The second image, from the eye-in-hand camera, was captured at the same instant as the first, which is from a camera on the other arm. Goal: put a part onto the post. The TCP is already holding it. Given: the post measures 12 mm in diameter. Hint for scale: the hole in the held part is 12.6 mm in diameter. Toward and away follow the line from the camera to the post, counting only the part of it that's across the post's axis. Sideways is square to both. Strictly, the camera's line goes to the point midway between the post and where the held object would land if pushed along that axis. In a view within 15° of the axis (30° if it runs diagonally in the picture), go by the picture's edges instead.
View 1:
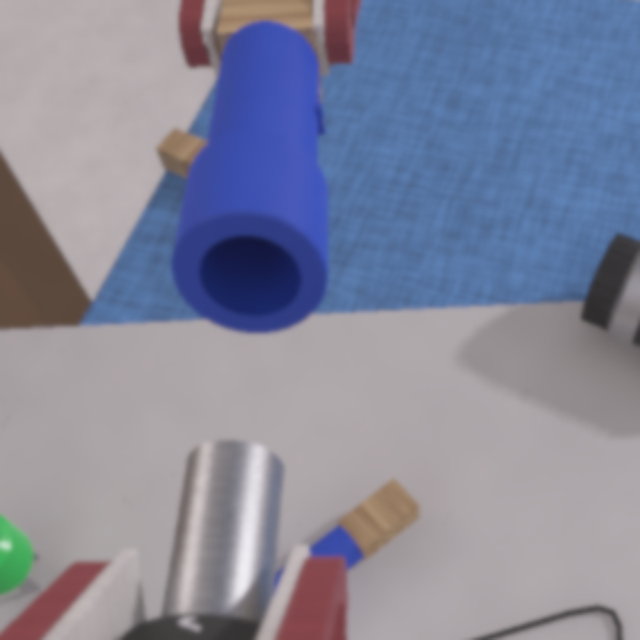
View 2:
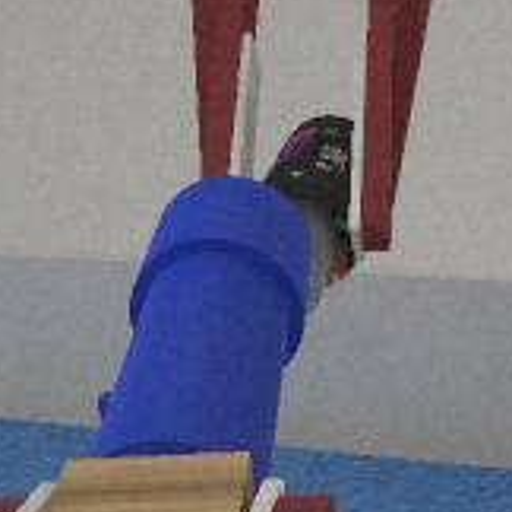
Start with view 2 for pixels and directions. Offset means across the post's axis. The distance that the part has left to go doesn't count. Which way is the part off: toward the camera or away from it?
Toward the camera, 9.4 mm.
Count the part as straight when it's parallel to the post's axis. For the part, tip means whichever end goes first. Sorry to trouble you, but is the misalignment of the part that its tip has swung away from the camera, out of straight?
No
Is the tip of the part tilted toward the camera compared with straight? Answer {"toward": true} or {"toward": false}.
{"toward": true}
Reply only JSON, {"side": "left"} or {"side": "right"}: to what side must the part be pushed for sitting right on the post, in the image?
{"side": "right"}
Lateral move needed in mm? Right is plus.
7.6 mm
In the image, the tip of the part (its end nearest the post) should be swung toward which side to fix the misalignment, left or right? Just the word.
right
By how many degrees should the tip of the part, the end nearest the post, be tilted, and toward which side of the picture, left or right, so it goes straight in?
6.7° to the right
